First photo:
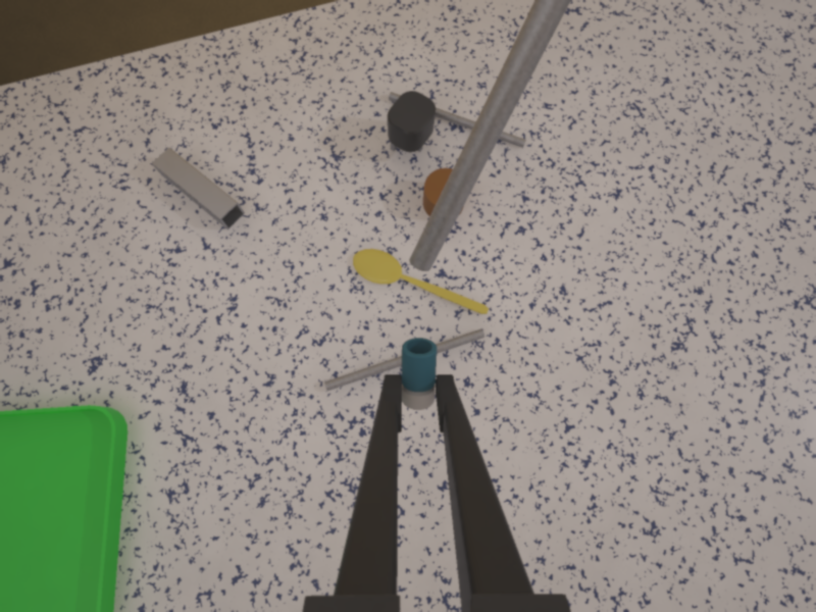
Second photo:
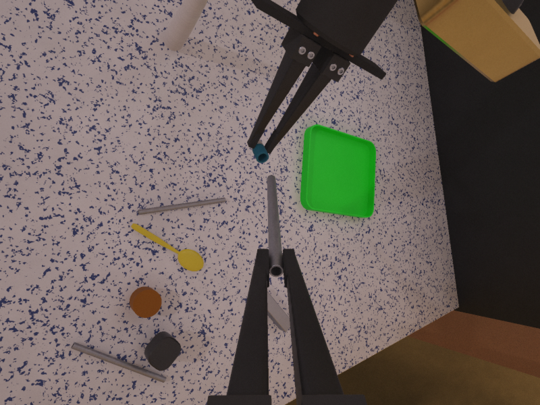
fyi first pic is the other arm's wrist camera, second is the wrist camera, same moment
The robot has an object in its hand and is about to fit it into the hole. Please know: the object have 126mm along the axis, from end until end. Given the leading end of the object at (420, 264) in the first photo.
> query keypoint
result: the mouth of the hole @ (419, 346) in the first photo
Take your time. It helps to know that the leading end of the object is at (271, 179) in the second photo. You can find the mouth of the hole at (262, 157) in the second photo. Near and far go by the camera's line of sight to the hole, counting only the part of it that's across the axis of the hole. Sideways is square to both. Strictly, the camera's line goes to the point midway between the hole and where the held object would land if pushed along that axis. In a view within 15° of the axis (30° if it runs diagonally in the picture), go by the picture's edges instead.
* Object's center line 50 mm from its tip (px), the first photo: (498, 108)
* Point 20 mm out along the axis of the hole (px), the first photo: (420, 293)
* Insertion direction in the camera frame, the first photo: [-0.01, 0.87, 0.50]
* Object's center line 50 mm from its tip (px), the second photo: (272, 204)
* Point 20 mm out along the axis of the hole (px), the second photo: (268, 170)
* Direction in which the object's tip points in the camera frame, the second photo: [-0.02, -0.42, 0.91]
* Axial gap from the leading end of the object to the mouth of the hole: 29 mm
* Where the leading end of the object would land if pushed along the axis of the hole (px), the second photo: (262, 159)
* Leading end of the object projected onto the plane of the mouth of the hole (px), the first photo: (418, 343)

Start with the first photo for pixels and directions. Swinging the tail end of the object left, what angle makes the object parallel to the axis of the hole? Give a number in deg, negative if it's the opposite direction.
22

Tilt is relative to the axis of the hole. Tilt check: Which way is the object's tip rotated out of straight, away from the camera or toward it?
The tip is rotated 7° away from the camera.

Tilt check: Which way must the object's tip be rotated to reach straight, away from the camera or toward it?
The tip must be rotated 7° toward the camera.

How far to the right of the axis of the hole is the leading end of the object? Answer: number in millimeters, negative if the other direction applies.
0

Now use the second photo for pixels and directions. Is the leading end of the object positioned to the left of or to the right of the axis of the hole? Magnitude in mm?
Left, 1 mm

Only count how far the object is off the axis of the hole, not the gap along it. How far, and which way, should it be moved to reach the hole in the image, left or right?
1 mm right
